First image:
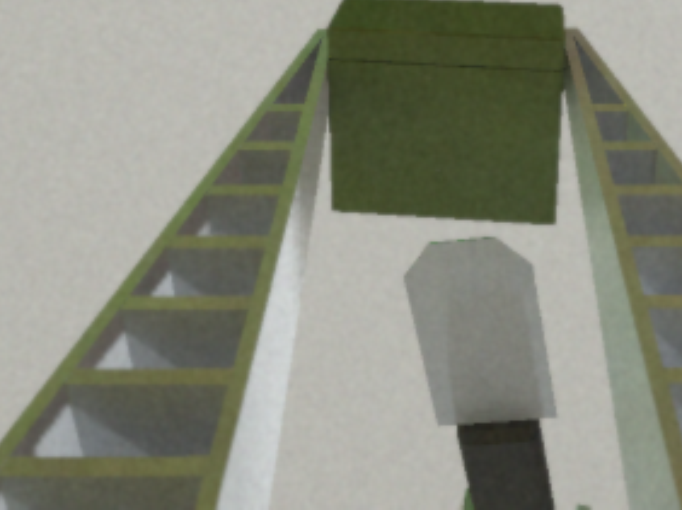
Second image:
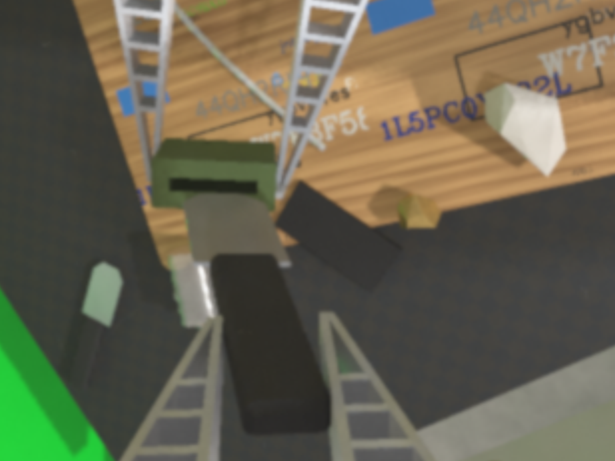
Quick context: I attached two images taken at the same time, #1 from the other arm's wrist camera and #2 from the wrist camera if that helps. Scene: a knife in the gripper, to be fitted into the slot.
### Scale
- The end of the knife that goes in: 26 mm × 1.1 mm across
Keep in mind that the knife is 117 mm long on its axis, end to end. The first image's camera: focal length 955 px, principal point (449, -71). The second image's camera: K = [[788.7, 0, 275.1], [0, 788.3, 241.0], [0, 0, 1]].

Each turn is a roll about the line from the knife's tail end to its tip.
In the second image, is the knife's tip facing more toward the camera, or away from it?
Away
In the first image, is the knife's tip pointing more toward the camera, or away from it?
Toward
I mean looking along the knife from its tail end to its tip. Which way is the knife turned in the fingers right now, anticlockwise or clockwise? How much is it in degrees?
Clockwise, 6 degrees
